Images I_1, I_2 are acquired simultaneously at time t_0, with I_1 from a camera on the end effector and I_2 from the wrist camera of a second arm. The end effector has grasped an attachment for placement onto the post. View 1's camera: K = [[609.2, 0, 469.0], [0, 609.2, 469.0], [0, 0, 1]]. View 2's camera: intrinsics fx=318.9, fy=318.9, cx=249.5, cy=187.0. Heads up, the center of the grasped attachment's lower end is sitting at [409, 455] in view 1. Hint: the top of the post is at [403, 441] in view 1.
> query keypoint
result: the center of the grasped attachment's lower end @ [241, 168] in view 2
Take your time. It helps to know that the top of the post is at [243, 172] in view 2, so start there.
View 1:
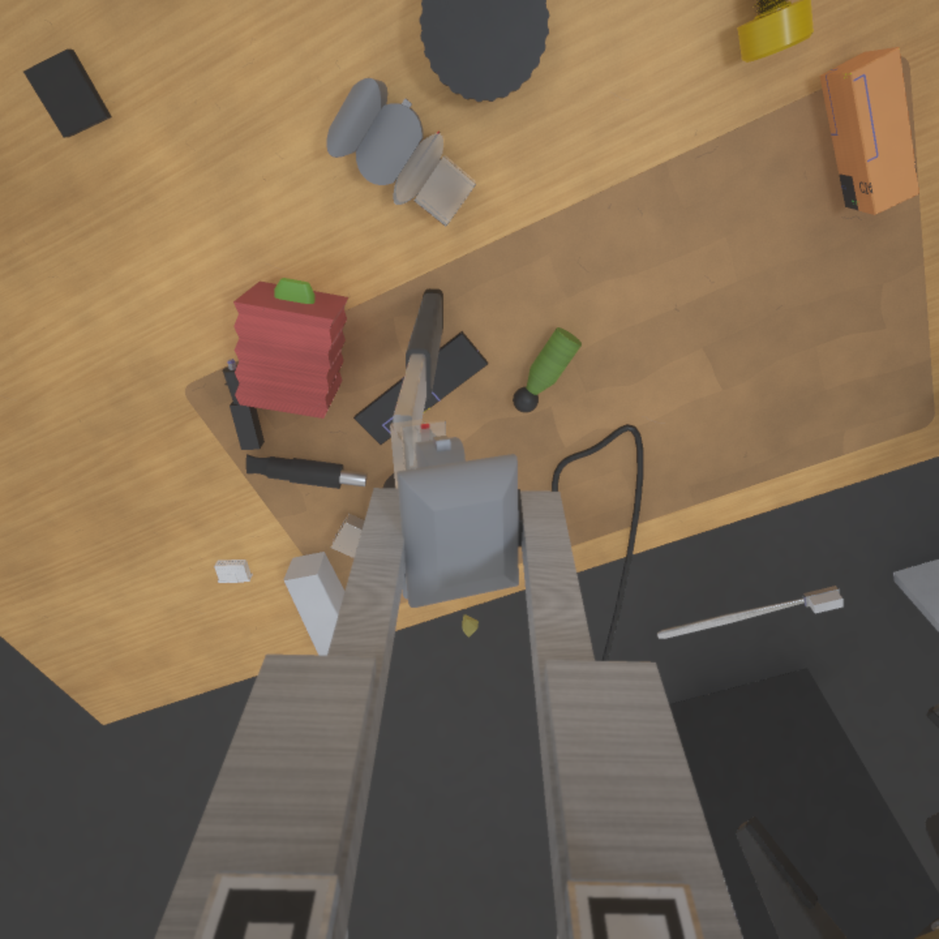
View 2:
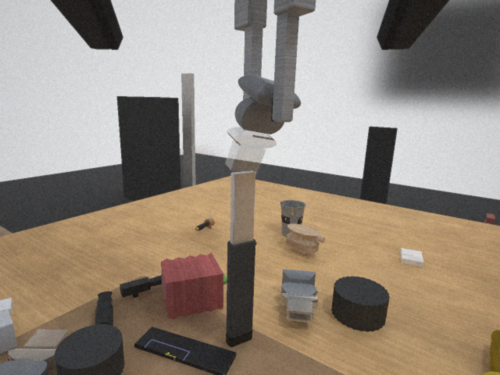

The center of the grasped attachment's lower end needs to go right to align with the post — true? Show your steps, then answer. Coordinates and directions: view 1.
Leading end at [409, 455], post at [403, 441]
Gap along the axis ≈ 4.5 mm
Pushed straight on, it lands at [410, 449]
Its miss has a component of 8.4 px right
Scale that way ≈ 2.73 px/mm
Offset = 8.4 / 2.73 = 3.1 mm
Answer: No
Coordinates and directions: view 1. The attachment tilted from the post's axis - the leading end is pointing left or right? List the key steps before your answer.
Leading end at [409, 455]
50 mm back along its center line: [446, 509]
If it were straight, that would be at [392, 539]
The difference has a component of 46.5 px right
At about 3.42 px/mm, that's 46.5 / 3.42 = 13.6 mm
Its rear end leans asin(13.6 / 50) = 16° that way, so its leading end points left
Answer: Left
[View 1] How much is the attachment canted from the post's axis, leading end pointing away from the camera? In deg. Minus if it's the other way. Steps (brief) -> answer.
Leading end at [409, 455]
50 mm back along its center line: [446, 509]
If it were straight, that would be at [392, 539]
The difference has a component of 33.0 px closer to the camera
At about 2.78 px/mm, that's 33.0 / 2.78 = 11.9 mm
Its rear end leans asin(11.9 / 50) = 14° that way, so its leading end points farther from the camera
Answer: +14
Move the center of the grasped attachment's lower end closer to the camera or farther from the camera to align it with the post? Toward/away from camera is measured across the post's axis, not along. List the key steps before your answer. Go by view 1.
View 1: leading end at [409, 455], post at [403, 441]
View 2: leading end at [241, 168], post at [243, 172]
Let g be the gap along the axis, d the offset away from view 1's camera, and s the offset to the right in view 1
s ≈ 3.1 mm
In view 1 it looks 4.7 mm out along the axis: 0.48 g + 0.88 d - 0.01 s = 4.7
In view 2 it looks 3.6 mm out along the axis: 0.98 g - 0.06 d - 0.2 s = 3.6
Solving: g = 4.5 mm, d = 2.9 mm
Answer: Closer
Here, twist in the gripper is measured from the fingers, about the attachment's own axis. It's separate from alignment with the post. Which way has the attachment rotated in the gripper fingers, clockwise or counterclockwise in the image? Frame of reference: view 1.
Counterclockwise
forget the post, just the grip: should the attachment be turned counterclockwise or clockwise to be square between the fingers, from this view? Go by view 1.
clockwise
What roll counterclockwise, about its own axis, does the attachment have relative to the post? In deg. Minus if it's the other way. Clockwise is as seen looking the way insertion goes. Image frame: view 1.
+2
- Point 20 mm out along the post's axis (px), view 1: [397, 468]
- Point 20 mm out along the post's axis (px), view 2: [244, 148]
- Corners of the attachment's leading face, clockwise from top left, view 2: [224, 163], [250, 165], [257, 172], [230, 170]
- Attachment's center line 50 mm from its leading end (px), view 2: [262, 111]
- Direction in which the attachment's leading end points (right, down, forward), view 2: [-0.34, 0.84, 0.42]
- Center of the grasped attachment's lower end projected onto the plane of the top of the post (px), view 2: [241, 173]
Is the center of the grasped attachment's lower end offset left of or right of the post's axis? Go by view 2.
Left
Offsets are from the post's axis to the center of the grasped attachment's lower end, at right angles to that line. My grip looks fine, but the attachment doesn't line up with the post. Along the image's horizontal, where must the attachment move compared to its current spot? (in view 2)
To the right of it.
